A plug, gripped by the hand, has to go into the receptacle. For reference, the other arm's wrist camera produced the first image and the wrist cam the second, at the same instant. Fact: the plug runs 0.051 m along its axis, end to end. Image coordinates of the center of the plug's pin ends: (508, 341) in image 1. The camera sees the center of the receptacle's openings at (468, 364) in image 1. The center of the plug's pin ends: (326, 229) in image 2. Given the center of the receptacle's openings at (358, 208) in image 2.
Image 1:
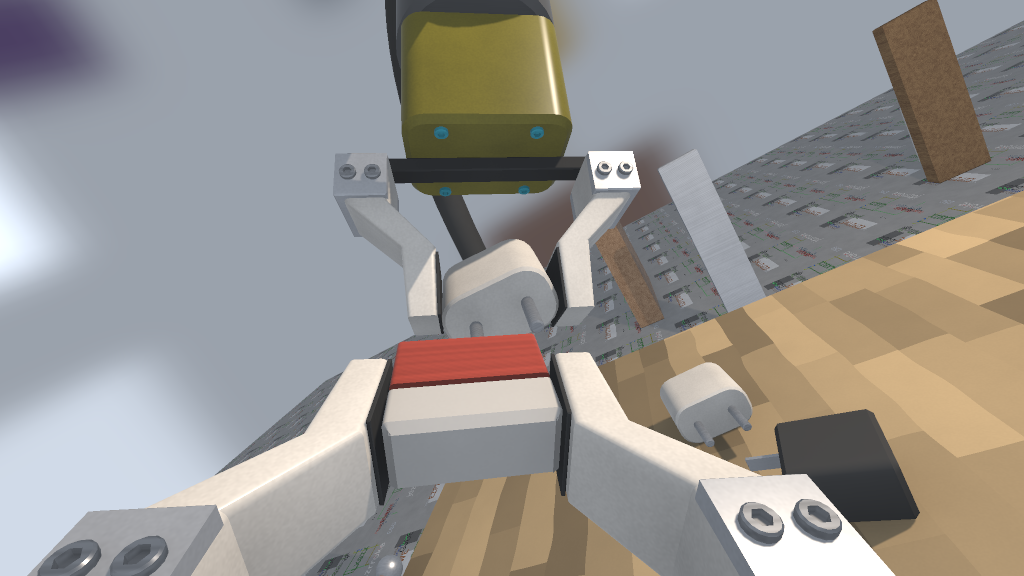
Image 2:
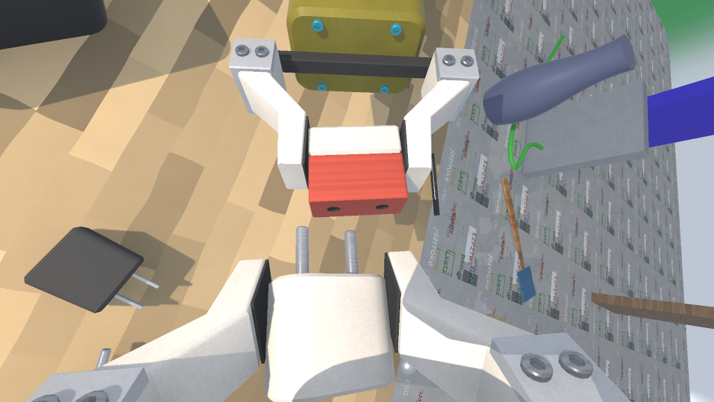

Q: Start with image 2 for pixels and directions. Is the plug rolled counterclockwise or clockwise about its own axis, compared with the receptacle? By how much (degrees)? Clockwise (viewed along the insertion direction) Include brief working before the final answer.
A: Across its tip, its midline runs from (296, 226) to (354, 231)
Matched to the receptacle, that would run from (295, 231) to (358, 227)
So it's rolled about 25° clockwise
So: Clockwise, 25°

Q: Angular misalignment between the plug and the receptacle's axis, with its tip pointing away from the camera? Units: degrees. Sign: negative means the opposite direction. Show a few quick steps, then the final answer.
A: If it were straight, the plug would be seen about 73° from end-on
It's seen about 73° from end-on
Its rear end leans 73 - 73 = 0°
So: 0

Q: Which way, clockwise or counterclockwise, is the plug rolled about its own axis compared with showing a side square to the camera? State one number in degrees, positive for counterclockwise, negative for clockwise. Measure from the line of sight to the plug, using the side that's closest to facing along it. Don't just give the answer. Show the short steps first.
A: Across its tip, its midline runs from (296, 226) to (354, 231)
Square to the camera, that would run from (295, 230) to (358, 228)
So it's rolled about 23° clockwise
So: -23

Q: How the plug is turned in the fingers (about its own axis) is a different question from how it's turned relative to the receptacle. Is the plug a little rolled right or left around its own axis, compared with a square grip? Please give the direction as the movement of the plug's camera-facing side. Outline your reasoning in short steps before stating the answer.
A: Across its tip, its midline runs from (296, 226) to (354, 231)
Square in the fingers, that would run from (295, 231) to (358, 227)
So it's rolled about 25° right
So: Right

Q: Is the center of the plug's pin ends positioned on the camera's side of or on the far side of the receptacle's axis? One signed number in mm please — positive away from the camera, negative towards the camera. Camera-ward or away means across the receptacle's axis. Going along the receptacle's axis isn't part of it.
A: -2.0

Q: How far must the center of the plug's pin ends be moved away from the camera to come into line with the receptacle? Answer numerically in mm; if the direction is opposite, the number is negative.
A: 2.0

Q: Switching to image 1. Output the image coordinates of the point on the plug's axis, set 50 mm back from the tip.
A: (492, 278)

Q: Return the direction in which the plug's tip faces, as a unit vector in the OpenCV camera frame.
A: [0.14, 0.39, -0.91]

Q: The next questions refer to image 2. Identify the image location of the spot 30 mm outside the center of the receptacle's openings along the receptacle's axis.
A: (364, 287)

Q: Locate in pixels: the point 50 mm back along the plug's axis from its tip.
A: (332, 385)

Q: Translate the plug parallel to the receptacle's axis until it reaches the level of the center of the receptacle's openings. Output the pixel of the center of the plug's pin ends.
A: (326, 208)

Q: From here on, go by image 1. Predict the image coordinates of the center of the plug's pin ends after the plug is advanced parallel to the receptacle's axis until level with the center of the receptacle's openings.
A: (512, 356)
